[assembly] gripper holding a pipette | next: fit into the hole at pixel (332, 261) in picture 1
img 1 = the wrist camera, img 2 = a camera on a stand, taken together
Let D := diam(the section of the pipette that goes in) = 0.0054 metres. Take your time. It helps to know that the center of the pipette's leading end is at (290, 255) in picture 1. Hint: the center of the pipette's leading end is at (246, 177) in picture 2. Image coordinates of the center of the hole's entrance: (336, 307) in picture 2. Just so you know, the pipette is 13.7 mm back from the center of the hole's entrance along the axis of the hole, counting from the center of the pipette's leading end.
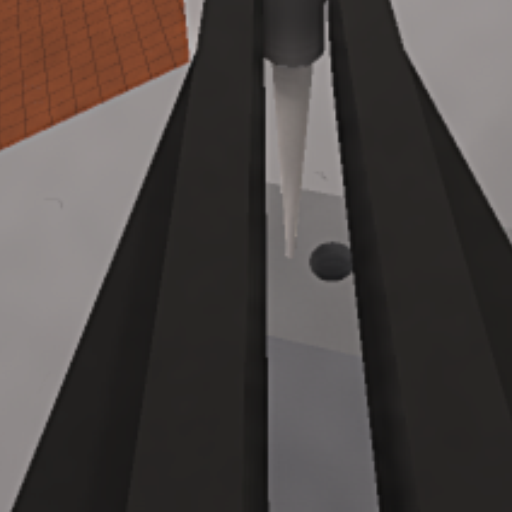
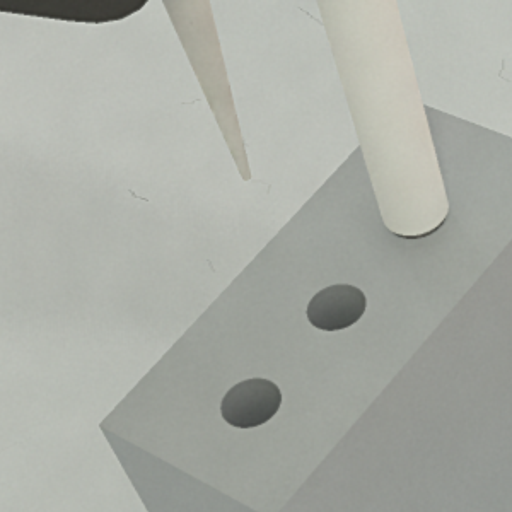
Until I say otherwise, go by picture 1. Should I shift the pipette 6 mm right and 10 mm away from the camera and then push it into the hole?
No. Swing the pipette's tail end 2.8° left and 3.9° toward the camera, pivoting on its tip. Then make that move, and slide it straight in.
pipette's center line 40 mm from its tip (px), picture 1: (293, 8)
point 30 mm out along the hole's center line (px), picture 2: (268, 114)
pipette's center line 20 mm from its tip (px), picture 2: (202, 47)
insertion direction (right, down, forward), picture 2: [0.19, 0.56, 0.81]
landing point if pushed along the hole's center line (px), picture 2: (278, 258)
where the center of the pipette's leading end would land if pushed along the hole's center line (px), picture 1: (294, 322)
